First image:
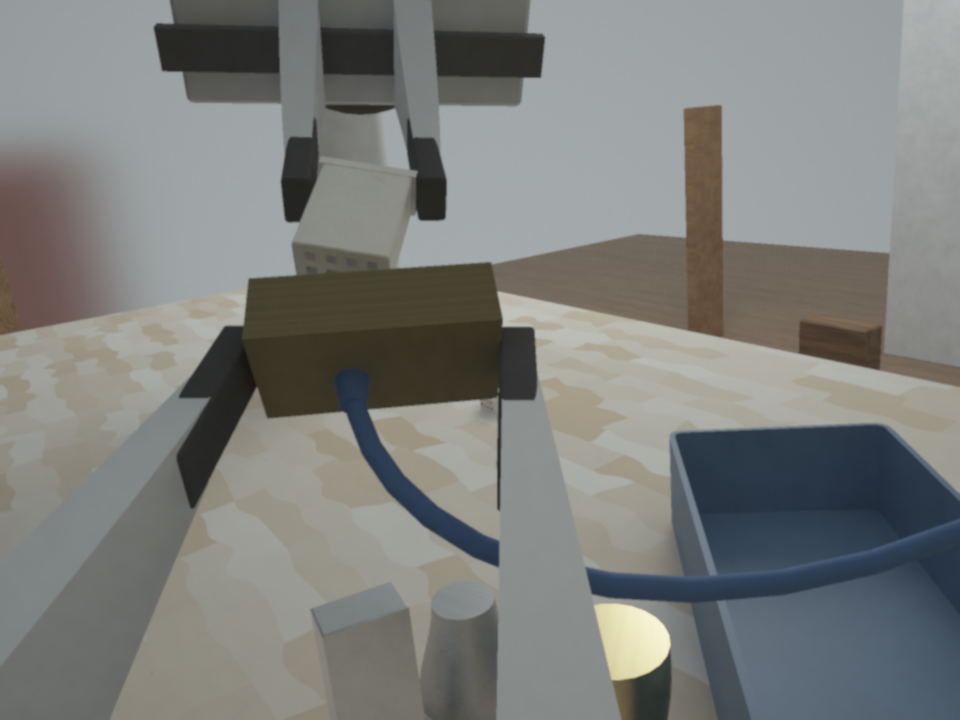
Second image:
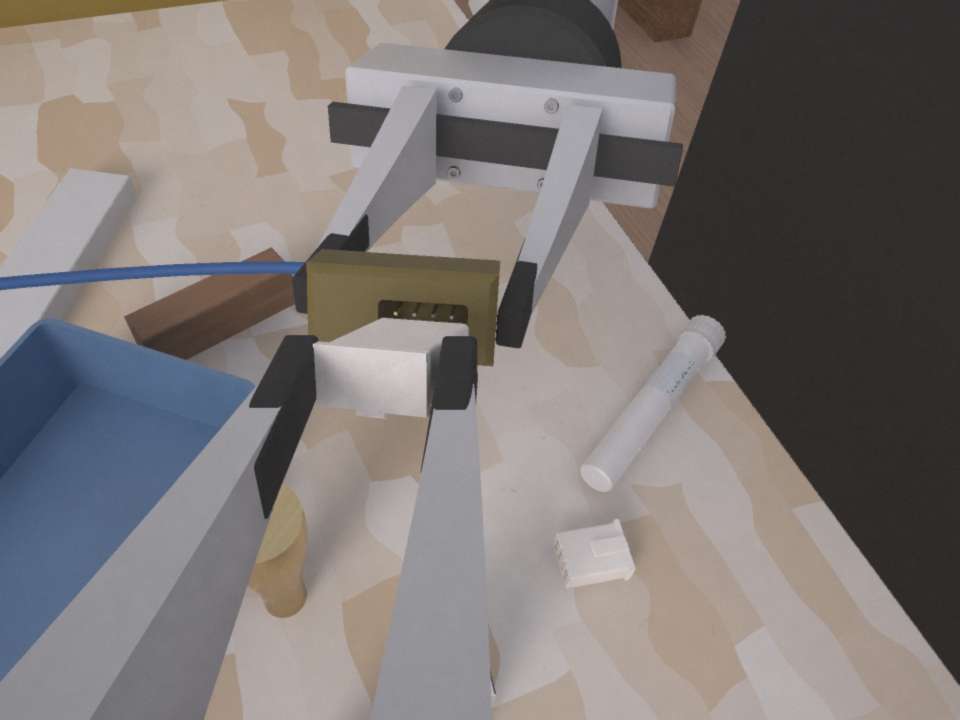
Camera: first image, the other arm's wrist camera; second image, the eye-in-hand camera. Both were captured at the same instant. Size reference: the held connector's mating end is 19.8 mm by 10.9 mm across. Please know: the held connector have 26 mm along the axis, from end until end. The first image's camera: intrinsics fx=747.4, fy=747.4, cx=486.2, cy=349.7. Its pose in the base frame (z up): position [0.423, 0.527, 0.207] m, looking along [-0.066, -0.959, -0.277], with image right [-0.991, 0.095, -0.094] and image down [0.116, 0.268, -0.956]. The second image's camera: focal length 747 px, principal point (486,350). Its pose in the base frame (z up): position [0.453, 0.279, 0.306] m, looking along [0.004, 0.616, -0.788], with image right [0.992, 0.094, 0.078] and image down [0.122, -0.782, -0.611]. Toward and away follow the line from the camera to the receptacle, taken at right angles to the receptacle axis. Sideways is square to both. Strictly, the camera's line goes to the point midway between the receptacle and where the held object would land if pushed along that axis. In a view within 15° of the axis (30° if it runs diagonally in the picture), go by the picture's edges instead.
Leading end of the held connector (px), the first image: (341,268)
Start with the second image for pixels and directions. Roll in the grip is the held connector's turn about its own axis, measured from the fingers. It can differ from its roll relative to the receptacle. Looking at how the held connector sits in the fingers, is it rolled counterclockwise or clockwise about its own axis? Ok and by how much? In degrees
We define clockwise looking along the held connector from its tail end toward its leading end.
Clockwise, 1 degree
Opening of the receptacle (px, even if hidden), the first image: (351,313)
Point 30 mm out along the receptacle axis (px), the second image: (404,373)
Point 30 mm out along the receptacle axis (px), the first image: (348,215)
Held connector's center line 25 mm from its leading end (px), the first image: (368,187)
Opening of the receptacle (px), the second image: (422,326)
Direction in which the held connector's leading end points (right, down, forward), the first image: [-0.12, 0.79, -0.61]
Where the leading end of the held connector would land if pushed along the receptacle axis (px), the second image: (430,327)
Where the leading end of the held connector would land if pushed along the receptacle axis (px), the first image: (342,314)
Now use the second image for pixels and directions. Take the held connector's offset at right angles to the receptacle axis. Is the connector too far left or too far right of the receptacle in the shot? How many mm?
Right, 1.7 mm
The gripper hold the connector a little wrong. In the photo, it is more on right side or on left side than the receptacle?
Right side
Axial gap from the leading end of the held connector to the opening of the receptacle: 13.2 mm
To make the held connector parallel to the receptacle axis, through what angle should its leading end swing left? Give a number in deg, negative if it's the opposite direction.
15
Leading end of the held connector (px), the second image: (423,346)
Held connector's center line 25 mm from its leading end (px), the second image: (372,378)
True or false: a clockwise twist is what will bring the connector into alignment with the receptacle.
True
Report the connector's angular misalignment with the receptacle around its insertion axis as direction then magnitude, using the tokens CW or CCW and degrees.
CCW 3
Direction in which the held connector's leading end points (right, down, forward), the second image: [0.28, -0.23, 0.93]
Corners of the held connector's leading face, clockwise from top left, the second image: (379,317), (469,323), (468,375), (380,367)
